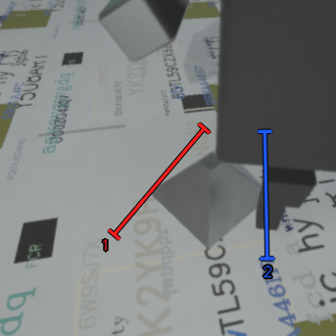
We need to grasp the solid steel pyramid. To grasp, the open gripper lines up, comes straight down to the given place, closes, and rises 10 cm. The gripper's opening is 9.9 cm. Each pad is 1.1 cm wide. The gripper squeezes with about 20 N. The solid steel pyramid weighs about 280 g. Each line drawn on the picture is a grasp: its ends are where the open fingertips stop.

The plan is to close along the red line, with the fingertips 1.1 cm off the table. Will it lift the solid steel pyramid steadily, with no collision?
No
